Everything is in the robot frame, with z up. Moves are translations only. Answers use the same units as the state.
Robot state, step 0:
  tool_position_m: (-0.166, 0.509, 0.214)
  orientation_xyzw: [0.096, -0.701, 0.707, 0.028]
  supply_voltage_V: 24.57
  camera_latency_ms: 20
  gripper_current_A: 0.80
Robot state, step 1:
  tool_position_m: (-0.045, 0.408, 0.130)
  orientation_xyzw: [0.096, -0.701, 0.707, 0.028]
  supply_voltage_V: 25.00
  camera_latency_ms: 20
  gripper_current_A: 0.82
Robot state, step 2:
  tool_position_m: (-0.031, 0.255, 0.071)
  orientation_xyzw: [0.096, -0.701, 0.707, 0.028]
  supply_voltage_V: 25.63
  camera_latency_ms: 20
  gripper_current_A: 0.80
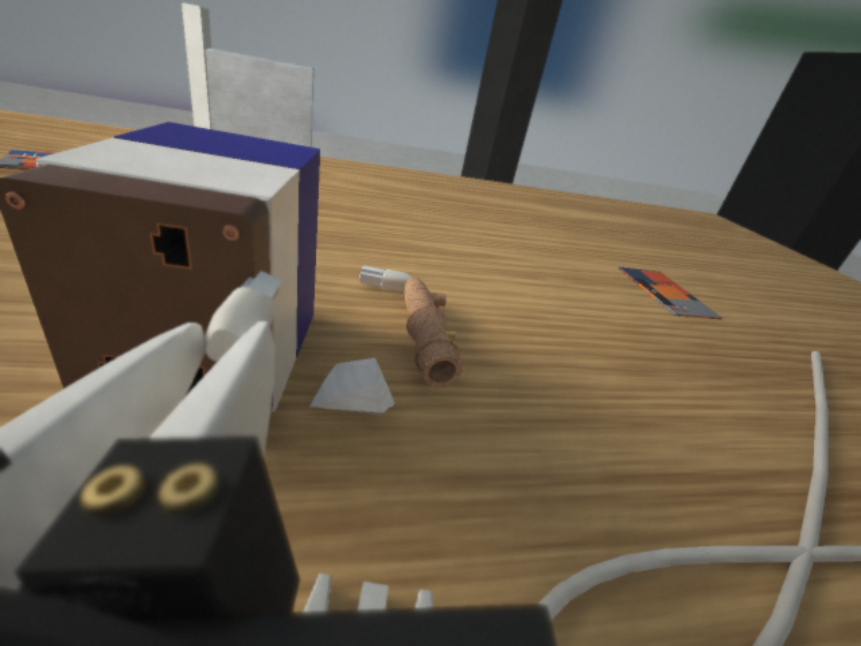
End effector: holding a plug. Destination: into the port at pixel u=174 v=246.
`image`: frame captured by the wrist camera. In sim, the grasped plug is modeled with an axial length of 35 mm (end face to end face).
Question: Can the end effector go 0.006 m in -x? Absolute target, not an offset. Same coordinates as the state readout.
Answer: (-0.037, 0.255, 0.071)
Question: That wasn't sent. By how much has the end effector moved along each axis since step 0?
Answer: (0.135, -0.254, -0.143)
